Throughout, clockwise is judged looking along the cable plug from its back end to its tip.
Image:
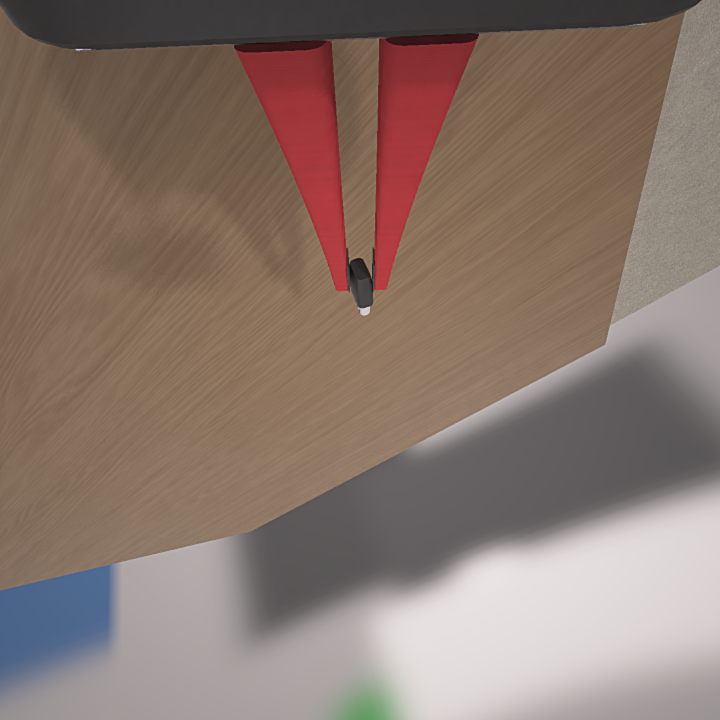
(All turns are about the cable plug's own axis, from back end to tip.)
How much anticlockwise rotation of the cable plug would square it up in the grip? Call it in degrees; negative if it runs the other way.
-19
